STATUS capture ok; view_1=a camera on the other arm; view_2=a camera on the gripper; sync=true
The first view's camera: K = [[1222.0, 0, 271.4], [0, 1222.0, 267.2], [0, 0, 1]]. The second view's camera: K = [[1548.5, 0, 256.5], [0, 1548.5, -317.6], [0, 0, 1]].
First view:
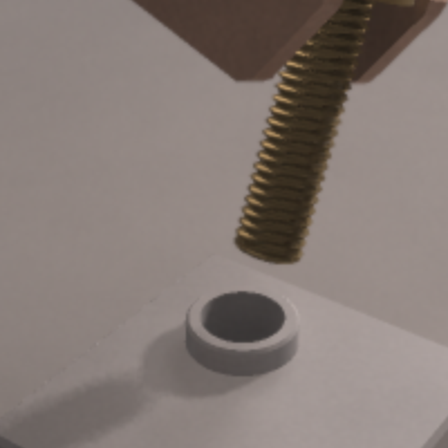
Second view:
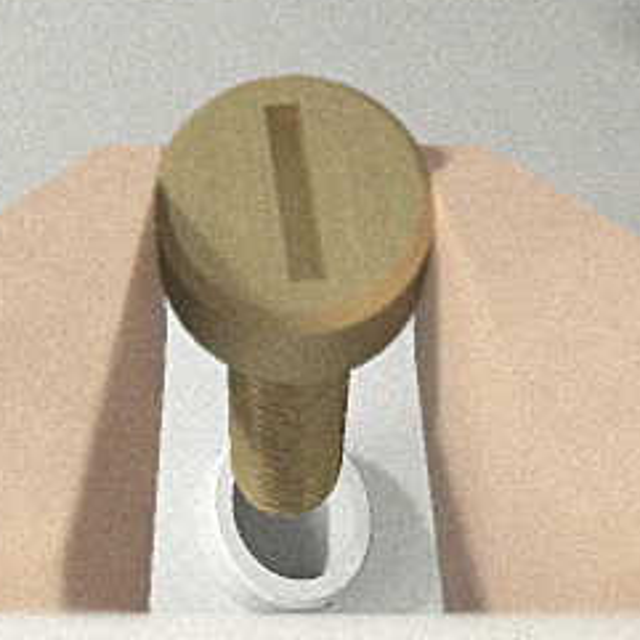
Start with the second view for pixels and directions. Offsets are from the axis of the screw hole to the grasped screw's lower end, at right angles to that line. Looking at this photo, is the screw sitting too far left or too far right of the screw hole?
It's sitting too far left.
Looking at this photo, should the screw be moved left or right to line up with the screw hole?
It should be moved right.
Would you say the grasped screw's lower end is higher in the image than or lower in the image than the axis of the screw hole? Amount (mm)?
0 mm
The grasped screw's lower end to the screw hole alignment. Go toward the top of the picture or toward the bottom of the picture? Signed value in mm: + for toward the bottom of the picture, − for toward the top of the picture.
0
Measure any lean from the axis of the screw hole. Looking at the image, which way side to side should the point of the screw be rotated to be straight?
Left
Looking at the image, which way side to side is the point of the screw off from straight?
Right
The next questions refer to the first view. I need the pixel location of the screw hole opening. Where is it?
(242, 316)
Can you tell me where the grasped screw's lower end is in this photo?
(266, 250)
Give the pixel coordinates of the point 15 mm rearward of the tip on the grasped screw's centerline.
(303, 122)
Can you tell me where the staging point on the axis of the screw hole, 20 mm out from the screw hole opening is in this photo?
(244, 161)
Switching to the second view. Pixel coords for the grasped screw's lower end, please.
(286, 458)
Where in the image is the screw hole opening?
(293, 507)
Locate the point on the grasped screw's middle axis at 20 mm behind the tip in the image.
(290, 327)
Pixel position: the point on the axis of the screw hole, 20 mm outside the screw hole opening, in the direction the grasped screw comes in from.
(403, 401)
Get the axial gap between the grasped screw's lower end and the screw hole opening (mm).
7 mm
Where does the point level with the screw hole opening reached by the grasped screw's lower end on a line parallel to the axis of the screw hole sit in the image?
(249, 495)
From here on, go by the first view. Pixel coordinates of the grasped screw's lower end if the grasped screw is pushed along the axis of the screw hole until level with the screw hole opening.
(265, 305)
